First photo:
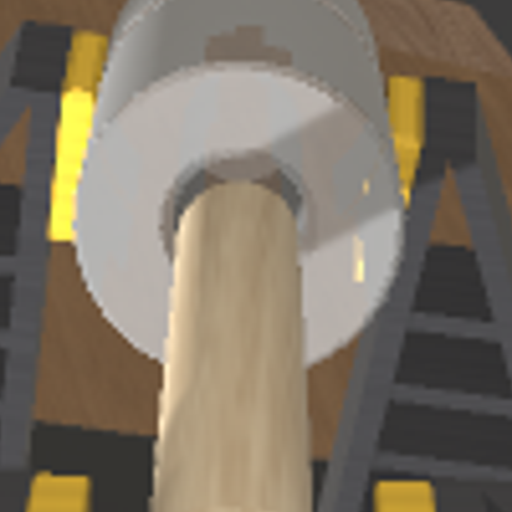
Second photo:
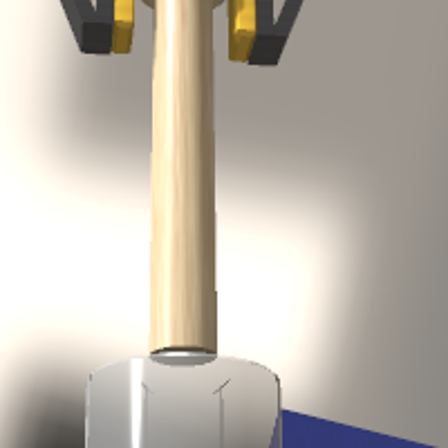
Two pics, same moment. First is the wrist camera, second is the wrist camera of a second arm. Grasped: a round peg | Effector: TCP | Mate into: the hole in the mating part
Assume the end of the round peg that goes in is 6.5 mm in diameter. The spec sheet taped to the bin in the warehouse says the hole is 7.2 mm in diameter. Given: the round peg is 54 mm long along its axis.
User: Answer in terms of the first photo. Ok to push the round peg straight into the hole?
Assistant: Yes. It's lined up and straight, so push it straight in.
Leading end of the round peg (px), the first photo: [238, 240]
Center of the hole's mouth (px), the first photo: [239, 224]
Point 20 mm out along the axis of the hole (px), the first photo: [236, 371]
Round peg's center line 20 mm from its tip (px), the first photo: [234, 393]
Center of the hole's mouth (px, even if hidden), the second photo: [183, 380]
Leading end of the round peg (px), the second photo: [183, 356]
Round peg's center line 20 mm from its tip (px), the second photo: [183, 168]
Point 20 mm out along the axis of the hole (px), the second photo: [183, 189]
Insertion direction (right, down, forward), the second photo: [0.00, 0.92, -0.39]
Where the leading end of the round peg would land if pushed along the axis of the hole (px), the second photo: [183, 380]
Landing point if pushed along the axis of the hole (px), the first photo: [238, 225]
